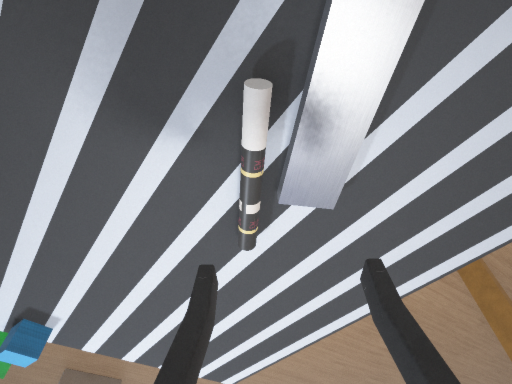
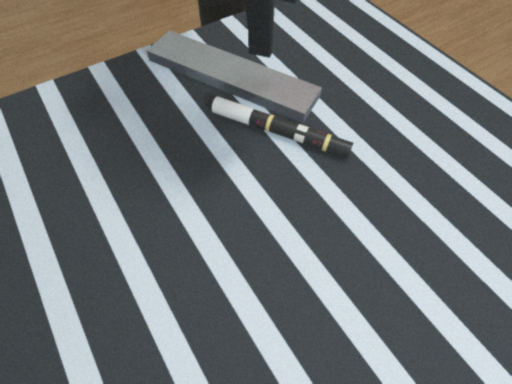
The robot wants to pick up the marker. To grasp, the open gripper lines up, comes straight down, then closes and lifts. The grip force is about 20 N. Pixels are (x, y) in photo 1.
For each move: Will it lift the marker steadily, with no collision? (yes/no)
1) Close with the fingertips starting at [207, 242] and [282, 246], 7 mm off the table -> yes
